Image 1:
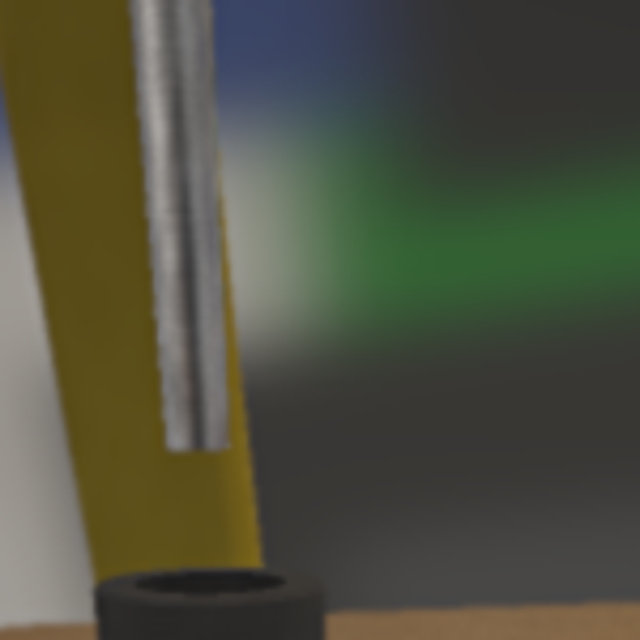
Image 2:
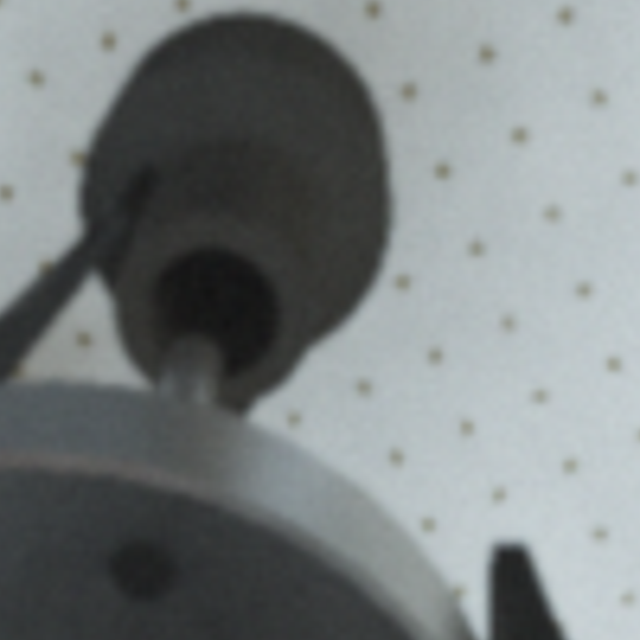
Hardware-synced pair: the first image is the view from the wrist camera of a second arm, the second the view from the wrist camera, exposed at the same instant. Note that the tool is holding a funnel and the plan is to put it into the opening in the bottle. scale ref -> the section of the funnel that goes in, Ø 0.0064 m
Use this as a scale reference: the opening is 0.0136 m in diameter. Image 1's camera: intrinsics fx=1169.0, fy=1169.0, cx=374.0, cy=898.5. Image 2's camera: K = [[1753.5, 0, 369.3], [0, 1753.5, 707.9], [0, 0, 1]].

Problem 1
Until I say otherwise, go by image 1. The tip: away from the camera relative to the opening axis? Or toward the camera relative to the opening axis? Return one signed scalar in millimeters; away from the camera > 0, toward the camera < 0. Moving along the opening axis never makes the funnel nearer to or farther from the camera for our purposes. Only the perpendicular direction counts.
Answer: -2
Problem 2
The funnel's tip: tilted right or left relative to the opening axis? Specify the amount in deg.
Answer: 0 degrees
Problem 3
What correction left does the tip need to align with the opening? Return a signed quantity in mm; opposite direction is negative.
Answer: 0
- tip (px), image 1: (198,448)
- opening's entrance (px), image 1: (210,582)
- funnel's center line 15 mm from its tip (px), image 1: (186,244)
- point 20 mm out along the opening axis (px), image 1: (196,332)
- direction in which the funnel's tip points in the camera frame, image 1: [0.01, 0.92, 0.40]
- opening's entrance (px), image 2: (213,314)
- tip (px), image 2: (194,361)
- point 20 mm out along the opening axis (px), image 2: (199,379)
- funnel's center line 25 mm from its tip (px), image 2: (170,457)
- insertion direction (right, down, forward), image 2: [-0.01, -0.49, 0.87]
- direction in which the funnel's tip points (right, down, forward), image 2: [-0.01, -0.49, 0.87]
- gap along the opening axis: 11 mm
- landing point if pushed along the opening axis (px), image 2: (202,326)
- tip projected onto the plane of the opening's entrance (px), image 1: (206,585)
